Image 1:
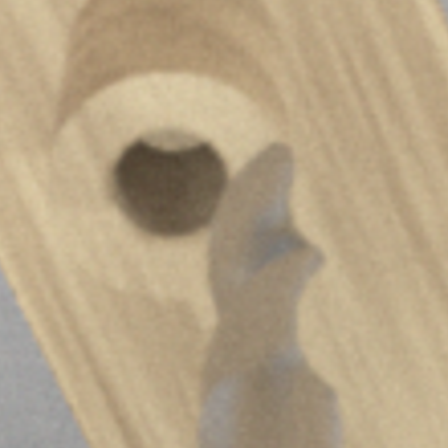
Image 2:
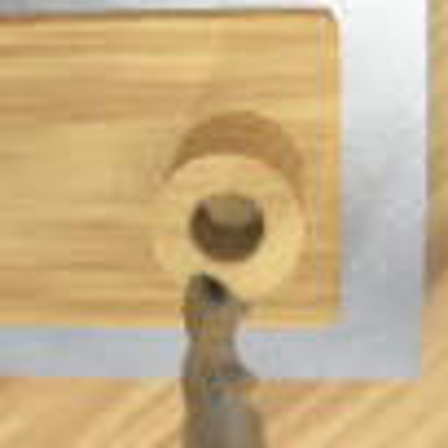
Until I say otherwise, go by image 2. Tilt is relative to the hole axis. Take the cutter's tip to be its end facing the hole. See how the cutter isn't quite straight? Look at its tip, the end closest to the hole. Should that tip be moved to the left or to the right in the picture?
Right
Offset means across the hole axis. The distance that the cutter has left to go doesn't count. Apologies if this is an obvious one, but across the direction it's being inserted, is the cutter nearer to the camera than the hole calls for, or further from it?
further
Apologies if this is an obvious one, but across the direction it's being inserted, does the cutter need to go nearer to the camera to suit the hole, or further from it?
nearer
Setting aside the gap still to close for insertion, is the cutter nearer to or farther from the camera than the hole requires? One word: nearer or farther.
farther
